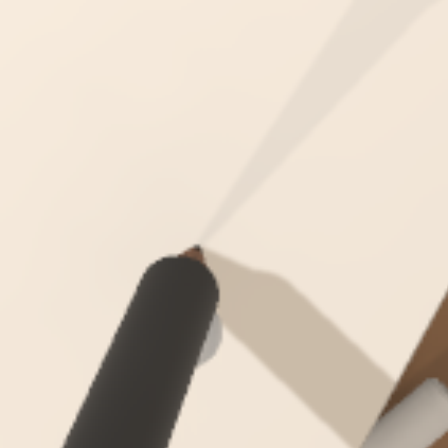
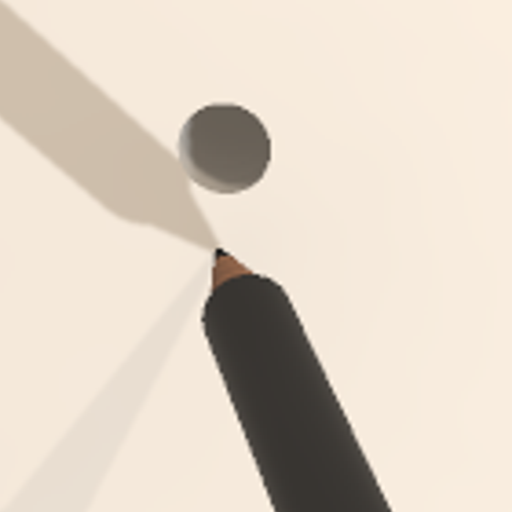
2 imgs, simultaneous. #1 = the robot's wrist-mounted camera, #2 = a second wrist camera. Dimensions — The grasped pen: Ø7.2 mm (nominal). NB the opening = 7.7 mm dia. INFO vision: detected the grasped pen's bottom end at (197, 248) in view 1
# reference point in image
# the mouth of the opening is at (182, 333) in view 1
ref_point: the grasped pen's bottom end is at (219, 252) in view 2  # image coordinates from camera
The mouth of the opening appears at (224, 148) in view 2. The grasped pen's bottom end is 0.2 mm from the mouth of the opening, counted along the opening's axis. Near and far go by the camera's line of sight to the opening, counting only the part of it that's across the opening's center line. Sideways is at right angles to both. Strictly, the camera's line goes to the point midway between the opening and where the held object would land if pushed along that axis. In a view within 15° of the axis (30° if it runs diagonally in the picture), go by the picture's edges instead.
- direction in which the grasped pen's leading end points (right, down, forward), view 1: [0.30, -0.30, 0.91]
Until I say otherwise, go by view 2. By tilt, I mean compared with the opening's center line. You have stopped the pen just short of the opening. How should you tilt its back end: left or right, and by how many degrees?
Left, 15°
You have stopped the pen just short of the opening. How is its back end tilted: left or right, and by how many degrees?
Right, 15°
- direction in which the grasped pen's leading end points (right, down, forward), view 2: [-0.23, -0.39, 0.89]
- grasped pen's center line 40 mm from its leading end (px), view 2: (306, 453)
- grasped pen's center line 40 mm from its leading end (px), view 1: (139, 388)
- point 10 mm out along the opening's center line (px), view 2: (209, 184)
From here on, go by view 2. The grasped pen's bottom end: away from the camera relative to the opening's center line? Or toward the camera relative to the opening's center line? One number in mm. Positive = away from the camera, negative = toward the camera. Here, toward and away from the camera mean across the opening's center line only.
8.4
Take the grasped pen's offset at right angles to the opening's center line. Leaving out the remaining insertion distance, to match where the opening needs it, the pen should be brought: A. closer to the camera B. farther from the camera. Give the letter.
A
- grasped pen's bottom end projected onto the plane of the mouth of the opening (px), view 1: (196, 247)
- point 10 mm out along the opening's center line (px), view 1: (198, 373)
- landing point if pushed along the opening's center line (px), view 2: (219, 251)
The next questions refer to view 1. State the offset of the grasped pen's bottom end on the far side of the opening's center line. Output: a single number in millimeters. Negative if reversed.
-7.7
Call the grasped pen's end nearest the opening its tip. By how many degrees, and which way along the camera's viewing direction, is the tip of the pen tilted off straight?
9° away from the camera
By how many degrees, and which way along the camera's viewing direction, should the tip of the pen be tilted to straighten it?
9° toward the camera
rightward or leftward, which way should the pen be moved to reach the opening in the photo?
leftward
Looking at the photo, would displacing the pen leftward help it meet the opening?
Yes
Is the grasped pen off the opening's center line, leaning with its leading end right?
yes
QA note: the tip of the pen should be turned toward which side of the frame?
Left
